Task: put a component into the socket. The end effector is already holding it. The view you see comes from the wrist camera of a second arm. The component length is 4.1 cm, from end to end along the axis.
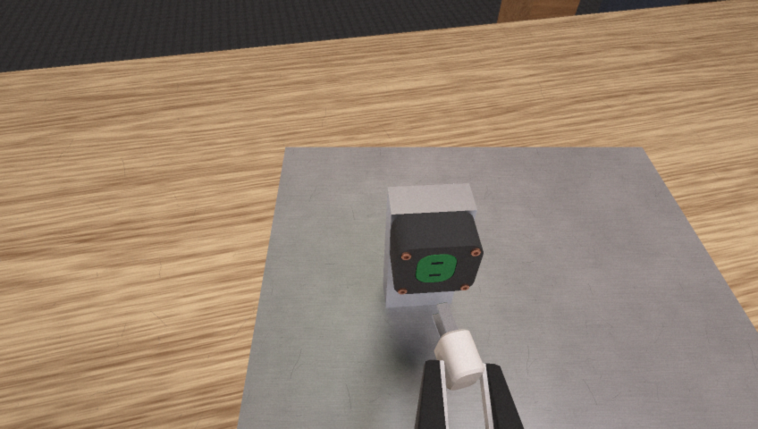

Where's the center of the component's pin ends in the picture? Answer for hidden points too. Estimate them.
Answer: [439, 308]
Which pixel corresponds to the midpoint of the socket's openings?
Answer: [435, 269]
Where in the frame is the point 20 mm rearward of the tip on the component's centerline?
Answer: [451, 342]
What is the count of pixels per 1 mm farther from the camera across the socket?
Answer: 0.9
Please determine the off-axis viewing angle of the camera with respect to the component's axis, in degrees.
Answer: 69
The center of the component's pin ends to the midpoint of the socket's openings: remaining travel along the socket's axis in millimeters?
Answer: 28.2 mm
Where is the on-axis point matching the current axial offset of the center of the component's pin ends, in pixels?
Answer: [444, 311]
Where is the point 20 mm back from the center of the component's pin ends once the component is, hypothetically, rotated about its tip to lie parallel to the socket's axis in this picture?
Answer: [445, 342]
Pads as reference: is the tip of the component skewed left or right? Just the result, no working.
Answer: Left
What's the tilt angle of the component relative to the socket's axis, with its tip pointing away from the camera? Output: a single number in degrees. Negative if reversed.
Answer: -6
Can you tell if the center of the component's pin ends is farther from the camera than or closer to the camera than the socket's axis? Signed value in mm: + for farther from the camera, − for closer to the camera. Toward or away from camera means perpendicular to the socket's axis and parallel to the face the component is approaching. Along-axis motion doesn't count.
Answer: -4.3
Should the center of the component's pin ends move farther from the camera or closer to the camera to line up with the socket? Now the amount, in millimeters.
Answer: 4.3 mm farther
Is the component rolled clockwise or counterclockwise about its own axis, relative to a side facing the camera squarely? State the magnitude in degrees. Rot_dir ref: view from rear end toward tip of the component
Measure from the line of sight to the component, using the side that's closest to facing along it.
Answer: 20° clockwise
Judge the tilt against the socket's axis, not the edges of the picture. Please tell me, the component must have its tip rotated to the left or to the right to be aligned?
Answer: To the right.
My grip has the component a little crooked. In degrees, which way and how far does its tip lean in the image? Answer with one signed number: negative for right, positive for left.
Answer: 9°
